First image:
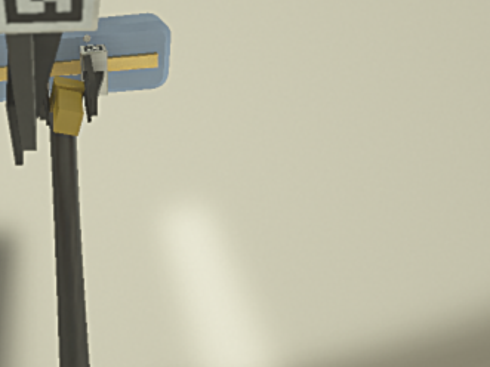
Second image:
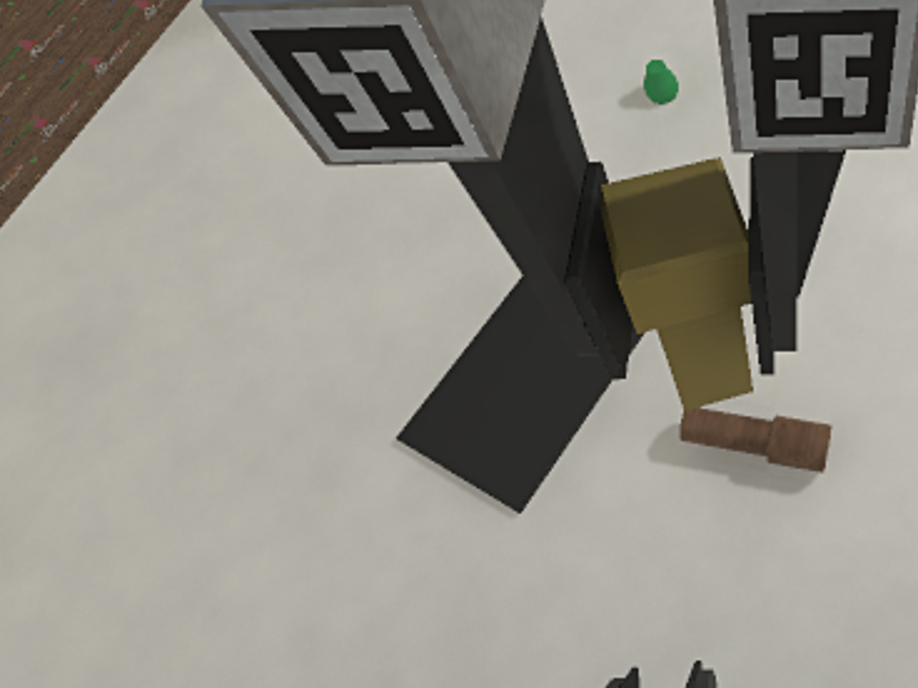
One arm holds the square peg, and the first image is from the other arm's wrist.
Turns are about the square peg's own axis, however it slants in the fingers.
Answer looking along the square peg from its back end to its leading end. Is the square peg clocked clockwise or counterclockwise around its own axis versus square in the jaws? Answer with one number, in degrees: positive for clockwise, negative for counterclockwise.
-16
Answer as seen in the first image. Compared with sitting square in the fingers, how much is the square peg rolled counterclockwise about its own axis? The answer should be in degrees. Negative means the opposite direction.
-16
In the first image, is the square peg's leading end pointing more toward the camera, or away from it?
Toward
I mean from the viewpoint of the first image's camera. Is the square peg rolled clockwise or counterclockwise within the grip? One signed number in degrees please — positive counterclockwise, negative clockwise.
-16
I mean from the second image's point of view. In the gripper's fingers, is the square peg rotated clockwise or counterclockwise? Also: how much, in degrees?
16° counterclockwise
